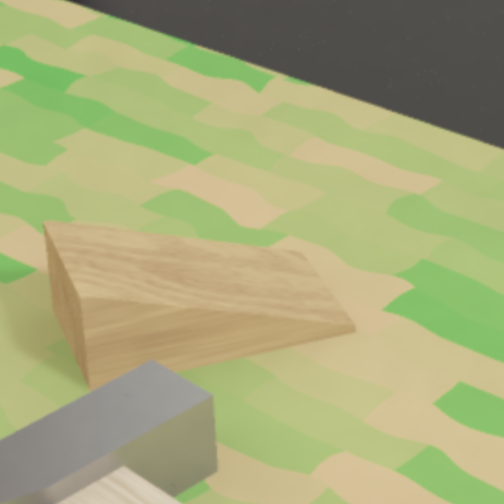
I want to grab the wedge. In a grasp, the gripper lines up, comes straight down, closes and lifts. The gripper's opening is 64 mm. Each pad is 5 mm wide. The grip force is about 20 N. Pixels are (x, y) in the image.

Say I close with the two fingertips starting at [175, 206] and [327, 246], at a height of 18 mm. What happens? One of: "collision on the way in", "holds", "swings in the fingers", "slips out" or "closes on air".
closes on air
